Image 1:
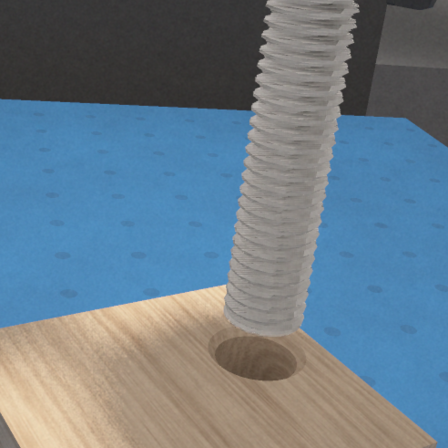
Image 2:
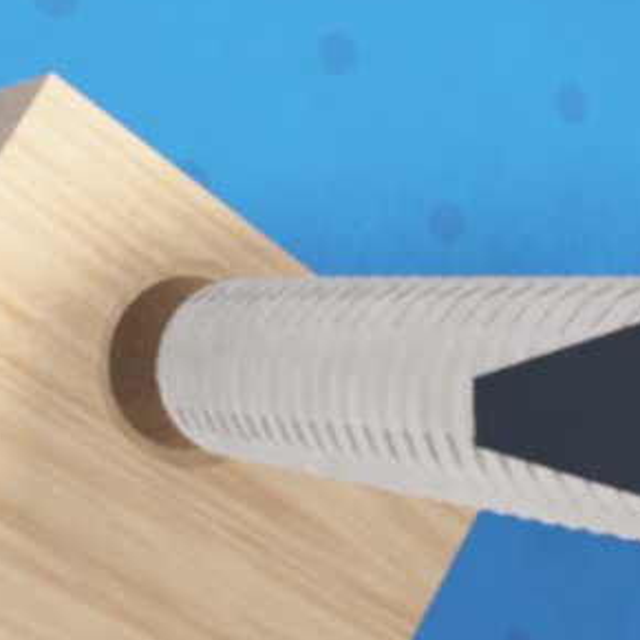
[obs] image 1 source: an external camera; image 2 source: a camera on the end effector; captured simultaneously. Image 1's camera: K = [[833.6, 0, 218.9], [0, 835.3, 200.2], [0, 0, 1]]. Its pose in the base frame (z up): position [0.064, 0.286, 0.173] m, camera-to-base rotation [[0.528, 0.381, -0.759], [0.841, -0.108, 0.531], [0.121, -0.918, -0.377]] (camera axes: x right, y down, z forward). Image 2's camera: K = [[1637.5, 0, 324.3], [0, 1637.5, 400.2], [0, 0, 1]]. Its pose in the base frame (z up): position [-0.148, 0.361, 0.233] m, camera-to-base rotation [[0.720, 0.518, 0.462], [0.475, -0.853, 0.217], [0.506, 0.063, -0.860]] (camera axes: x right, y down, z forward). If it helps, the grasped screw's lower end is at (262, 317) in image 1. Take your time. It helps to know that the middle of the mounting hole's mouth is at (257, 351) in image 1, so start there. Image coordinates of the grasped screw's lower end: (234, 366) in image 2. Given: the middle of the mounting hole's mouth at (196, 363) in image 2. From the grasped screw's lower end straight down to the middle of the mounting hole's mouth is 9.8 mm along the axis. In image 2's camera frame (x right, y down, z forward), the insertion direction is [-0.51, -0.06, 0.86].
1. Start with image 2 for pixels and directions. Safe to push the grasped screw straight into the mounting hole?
Yes. It's lined up and straight, so push it straight in.
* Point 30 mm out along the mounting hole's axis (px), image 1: (274, 242)
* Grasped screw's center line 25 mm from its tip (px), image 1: (277, 223)
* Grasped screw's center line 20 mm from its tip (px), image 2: (326, 375)
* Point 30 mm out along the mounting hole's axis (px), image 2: (327, 376)
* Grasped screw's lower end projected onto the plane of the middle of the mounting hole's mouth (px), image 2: (195, 363)
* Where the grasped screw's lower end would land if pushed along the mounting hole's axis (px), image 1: (256, 351)
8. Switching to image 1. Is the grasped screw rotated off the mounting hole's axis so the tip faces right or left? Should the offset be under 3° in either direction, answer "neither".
neither
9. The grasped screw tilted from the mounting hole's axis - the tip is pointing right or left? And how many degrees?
0.0°
